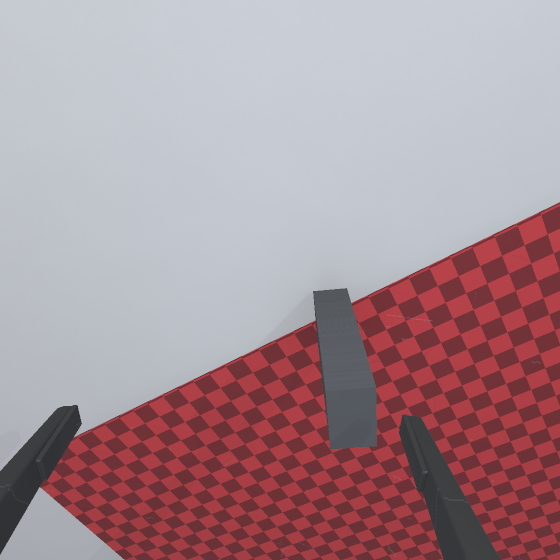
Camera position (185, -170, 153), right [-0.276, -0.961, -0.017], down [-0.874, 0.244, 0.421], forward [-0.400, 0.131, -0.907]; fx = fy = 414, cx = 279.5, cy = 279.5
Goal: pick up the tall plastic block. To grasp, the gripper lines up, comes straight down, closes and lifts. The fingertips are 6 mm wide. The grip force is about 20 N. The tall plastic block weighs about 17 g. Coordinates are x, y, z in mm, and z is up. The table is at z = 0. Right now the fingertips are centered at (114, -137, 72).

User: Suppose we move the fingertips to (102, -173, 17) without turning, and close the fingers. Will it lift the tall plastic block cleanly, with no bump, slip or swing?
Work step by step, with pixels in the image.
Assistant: Open fingertips: (247, 315) and (464, 321)
Their height above the table: 17 mm
Way in: clear.
The fingers overlap it by 45 mm from their tips.
Width at the pads: 14 mm
Once gripped, the pads press on it head-on.
Weight: about 17 g
Center of mass: (339, 356), 8 mm horizontally from the middle of where it's gripped
The pads can hold that.
Answer: Yes.
